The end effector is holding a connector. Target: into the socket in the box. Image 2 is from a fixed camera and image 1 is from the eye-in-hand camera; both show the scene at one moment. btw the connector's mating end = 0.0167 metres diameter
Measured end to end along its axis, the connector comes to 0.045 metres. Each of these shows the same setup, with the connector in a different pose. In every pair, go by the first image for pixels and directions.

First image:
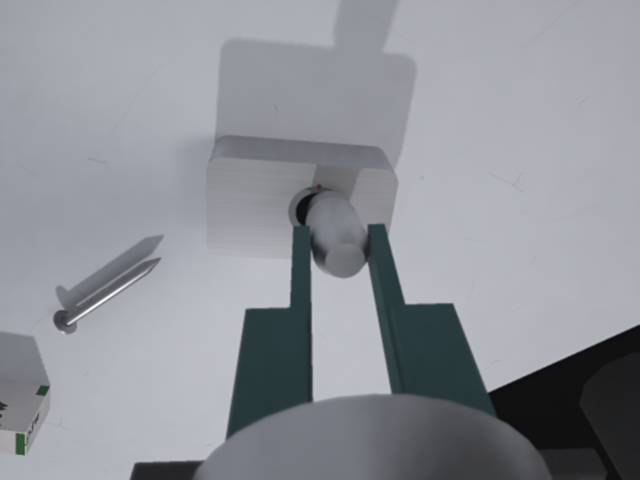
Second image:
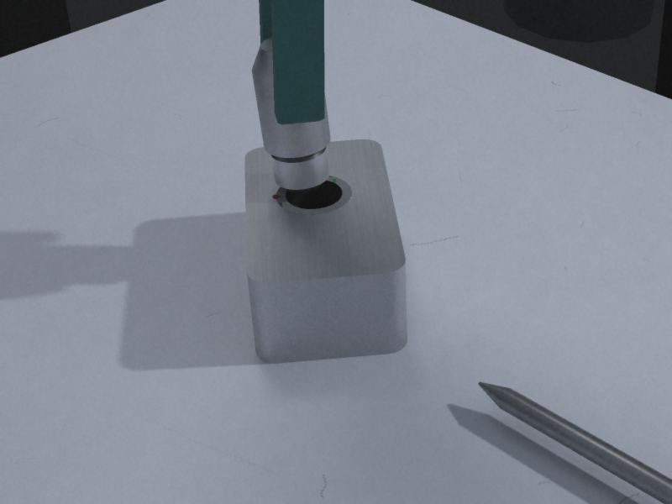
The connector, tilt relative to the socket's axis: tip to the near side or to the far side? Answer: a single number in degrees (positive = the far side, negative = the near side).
2.7
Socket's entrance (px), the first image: (316, 212)
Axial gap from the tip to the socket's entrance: 1.6 mm

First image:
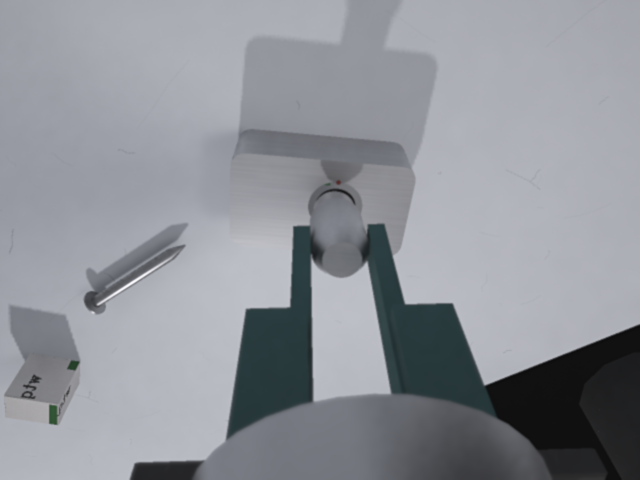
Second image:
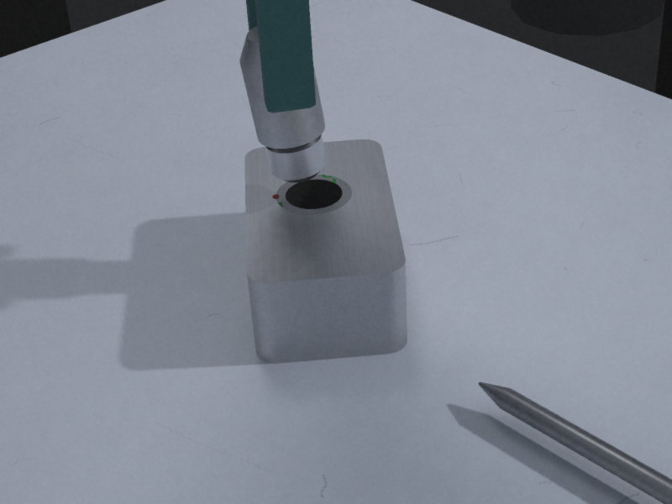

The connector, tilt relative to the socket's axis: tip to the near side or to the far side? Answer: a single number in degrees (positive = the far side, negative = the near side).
6.6
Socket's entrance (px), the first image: (335, 206)
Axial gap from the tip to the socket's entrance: 8.8 mm

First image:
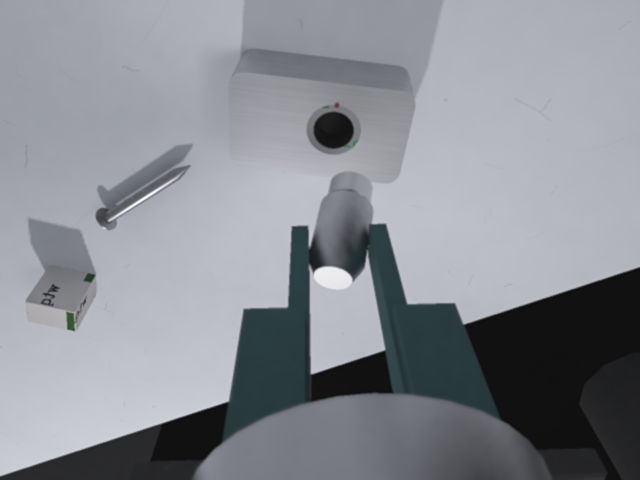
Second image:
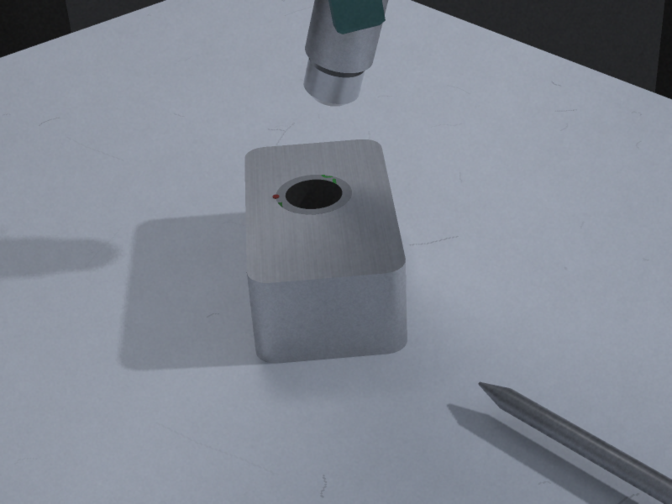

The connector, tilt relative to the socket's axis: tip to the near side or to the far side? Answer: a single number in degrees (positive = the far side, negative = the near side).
-13.0
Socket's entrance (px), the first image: (333, 130)
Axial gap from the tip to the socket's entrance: 28.0 mm

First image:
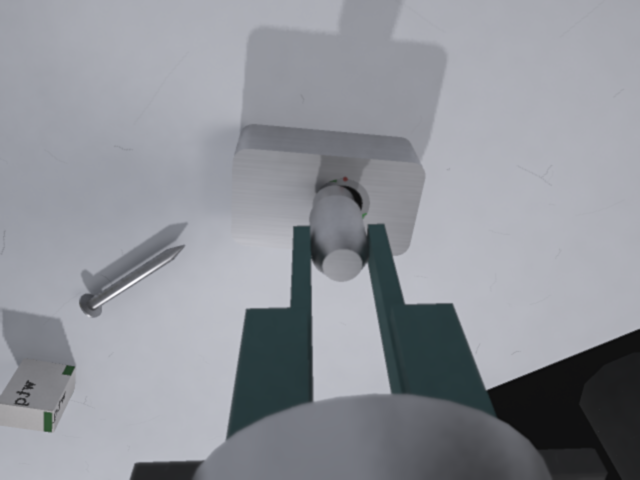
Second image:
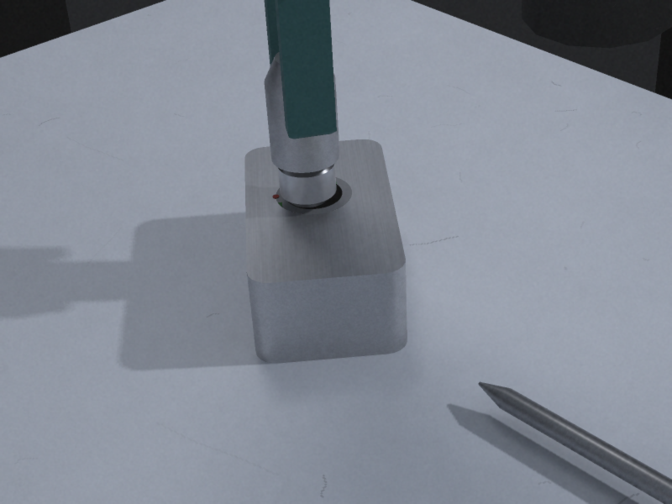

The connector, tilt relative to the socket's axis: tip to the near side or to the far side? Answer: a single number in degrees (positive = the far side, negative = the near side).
-0.1
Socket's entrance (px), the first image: (341, 204)
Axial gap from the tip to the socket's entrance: 1.3 mm
